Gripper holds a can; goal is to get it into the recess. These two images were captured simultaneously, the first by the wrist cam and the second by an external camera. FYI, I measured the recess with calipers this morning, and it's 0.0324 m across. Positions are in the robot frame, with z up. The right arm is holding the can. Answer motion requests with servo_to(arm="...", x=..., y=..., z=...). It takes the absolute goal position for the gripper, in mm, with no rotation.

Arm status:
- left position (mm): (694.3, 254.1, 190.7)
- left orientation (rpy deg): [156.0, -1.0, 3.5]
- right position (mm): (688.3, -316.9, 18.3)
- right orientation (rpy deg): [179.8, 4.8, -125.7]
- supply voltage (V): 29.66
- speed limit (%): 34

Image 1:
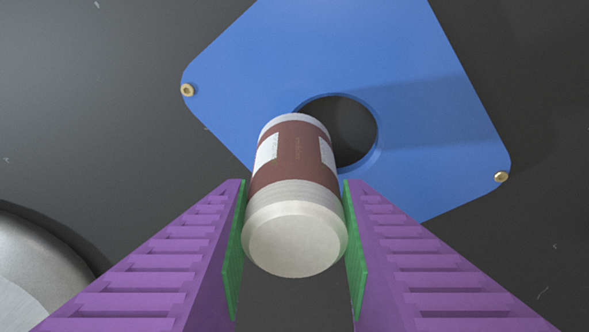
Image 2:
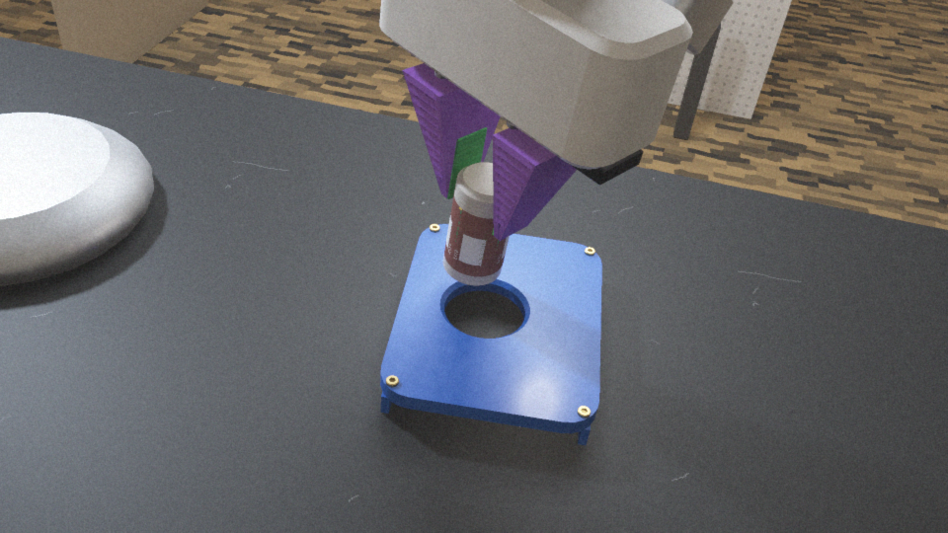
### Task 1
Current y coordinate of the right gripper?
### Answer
-316.9

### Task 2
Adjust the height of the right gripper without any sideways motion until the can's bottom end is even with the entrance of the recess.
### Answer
servo_to(arm="right", x=688.3, y=-316.9, z=8.9)
